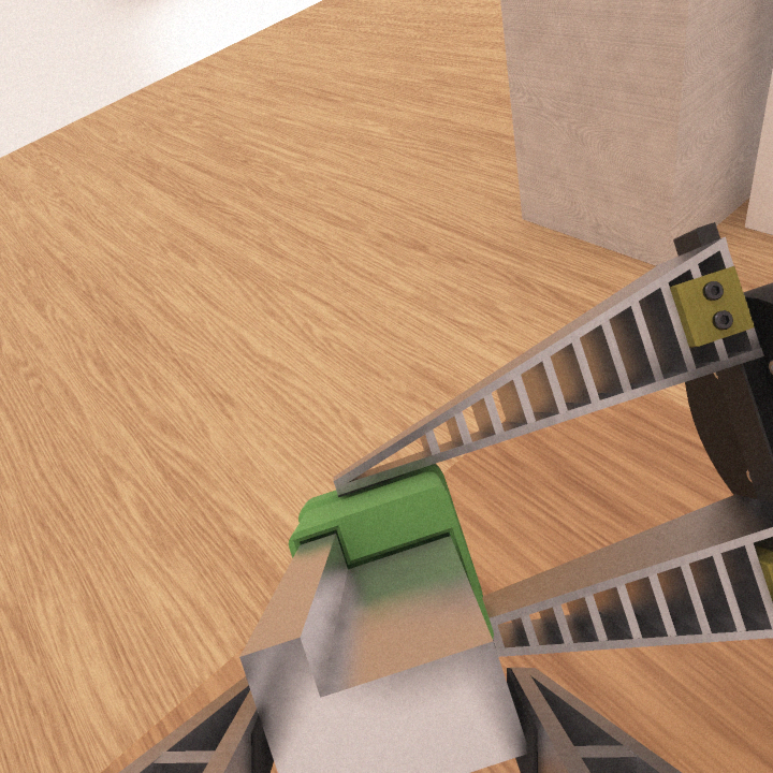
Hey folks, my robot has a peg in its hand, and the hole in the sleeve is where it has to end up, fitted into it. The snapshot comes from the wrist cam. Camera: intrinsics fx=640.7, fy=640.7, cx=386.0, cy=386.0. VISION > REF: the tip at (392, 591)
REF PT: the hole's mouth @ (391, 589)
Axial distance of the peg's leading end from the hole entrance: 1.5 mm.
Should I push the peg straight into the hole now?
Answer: Yes. It's lined up and straight, so slide it straight in.
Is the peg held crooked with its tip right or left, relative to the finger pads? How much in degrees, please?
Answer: 0 deg
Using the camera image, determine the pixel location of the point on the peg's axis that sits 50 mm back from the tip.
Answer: (394, 698)
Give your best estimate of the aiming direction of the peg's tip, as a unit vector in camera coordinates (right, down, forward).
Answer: [0.00, -0.01, 1.00]
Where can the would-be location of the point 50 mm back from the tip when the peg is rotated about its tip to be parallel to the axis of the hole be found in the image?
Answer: (394, 698)
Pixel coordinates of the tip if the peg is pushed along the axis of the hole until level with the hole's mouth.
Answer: (391, 589)
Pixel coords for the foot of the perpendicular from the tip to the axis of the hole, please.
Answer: (391, 591)
